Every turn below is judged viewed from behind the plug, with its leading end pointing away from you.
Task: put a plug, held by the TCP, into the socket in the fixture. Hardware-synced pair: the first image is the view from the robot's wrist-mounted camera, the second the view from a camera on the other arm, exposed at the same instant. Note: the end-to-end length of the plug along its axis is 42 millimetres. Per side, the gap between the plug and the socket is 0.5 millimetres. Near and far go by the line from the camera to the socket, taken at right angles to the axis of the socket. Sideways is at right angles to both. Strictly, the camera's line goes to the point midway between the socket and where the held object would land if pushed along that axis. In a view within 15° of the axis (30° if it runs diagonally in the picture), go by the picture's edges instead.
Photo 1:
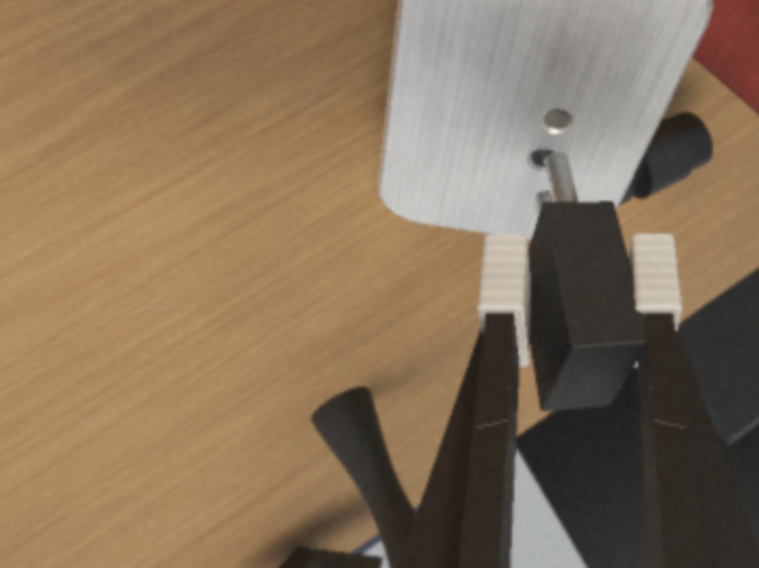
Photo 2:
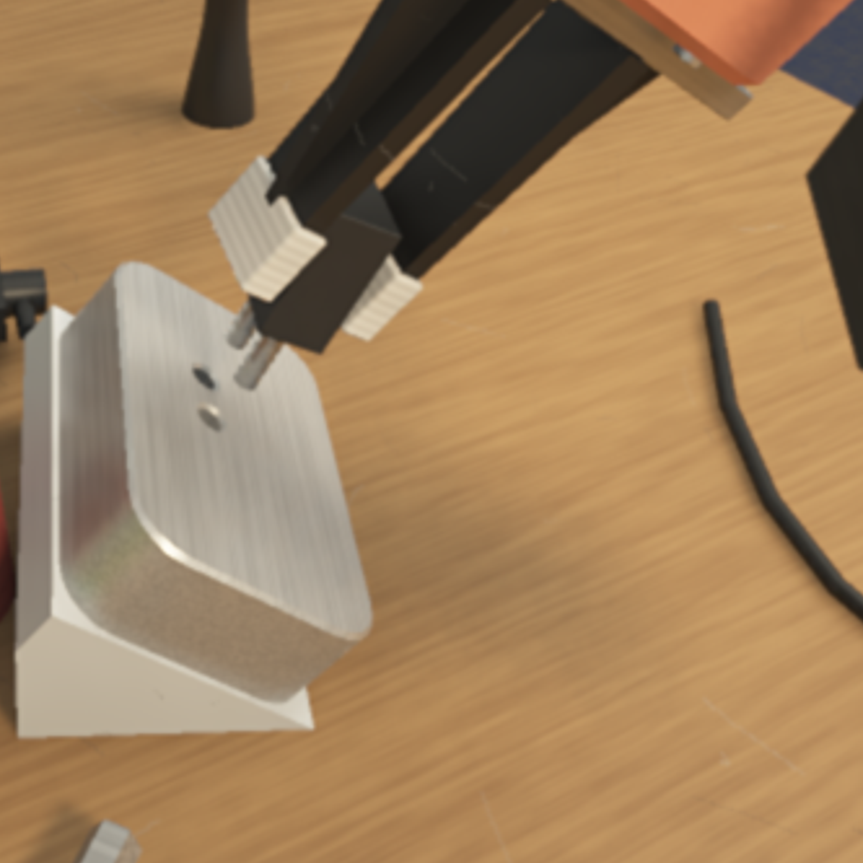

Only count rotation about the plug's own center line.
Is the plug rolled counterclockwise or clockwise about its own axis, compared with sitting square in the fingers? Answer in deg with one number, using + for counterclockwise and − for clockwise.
-13
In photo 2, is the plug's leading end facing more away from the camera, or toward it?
away
